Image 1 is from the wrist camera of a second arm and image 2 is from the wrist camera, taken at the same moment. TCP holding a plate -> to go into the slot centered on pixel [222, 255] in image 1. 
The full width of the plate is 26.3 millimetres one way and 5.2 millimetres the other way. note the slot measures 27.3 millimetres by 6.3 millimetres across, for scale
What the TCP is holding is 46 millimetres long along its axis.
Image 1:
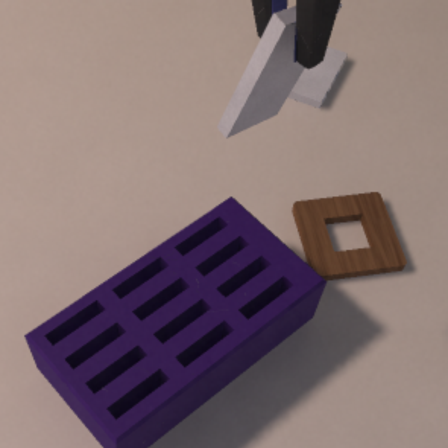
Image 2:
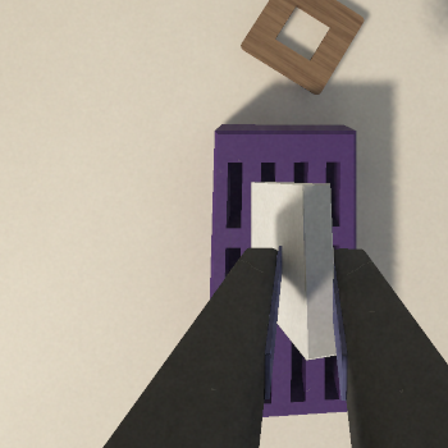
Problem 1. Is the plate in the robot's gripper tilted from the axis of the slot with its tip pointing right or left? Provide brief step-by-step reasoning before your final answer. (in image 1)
Tip at [247, 121]
30 mm back along its center line: [285, 52]
If it were straight, that would be at [258, 46]
The difference has a component of 28.0 px right
At about 3.22 px/mm, that's 28.0 / 3.22 = 8.7 mm
Its back end leans asin(8.7 / 30) = 17° that way, so its tip points left
So: left
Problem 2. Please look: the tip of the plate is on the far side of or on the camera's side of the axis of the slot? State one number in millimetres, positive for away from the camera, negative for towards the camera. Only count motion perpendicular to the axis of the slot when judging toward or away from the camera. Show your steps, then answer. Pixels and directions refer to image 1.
Image 1: tip at [247, 121], slot at [222, 255]
Image 2: tip at [261, 234], slot at [267, 194]
Let g be the gap along the axis, d the offset away from image 1's camera, and s the offset to the right in image 1
s ≈ 2.7 mm
In image 1 it looks 47.2 mm out along the axis: 0.59 g + 0.81 d - 0.01 s = 47.2
In image 2 it looks 9.7 mm out along the axis: 0.24 g - 0.76 d - 0.6 s = 9.7
Solving: g = 70.1 mm, d = 7.2 mm
So: 7.2
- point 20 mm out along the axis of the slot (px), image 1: [226, 227]
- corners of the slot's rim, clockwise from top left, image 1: [194, 267], [240, 235], [249, 244], [203, 276]
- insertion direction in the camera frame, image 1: [-0.02, 0.45, 0.89]
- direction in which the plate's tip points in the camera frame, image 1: [-0.30, 0.40, 0.87]
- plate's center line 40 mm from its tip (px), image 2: [308, 260]
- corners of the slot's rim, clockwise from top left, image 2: [261, 162], [275, 162], [274, 227], [259, 227]
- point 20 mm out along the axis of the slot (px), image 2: [268, 208]
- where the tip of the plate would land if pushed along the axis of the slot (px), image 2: [261, 177]
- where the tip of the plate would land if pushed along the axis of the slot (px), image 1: [230, 243]
